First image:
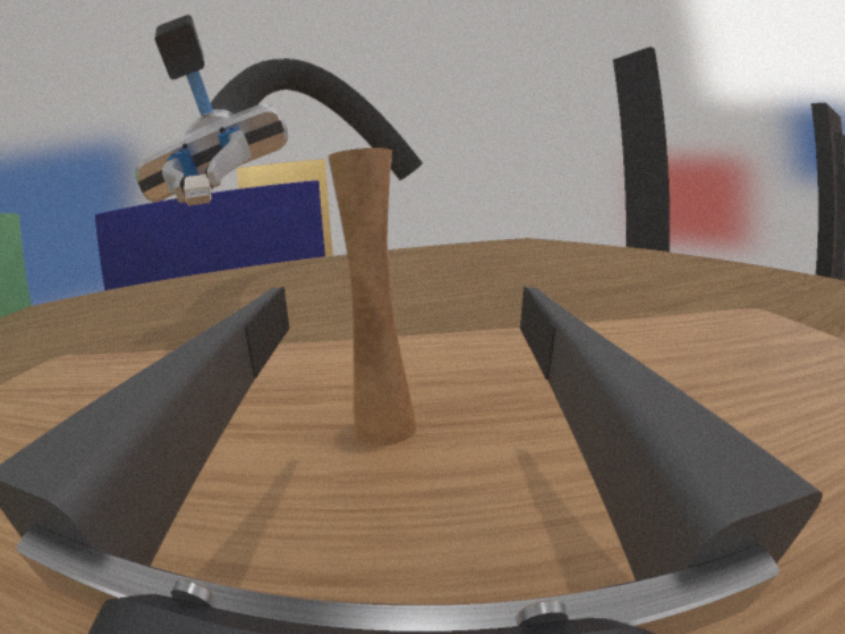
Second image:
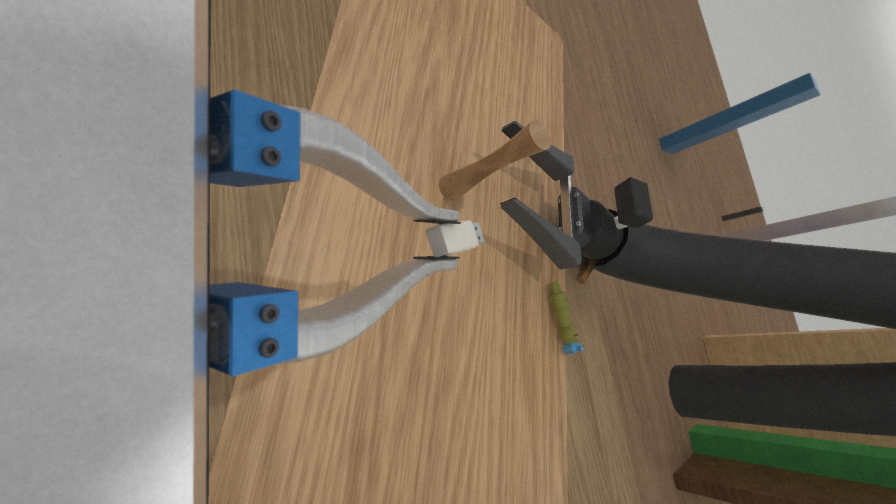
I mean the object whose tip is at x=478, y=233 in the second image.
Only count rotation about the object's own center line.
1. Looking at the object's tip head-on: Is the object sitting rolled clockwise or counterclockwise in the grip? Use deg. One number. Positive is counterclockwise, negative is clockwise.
-18

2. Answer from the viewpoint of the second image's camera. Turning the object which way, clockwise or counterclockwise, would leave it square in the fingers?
Clockwise

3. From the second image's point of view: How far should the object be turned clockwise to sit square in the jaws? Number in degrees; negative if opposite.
18
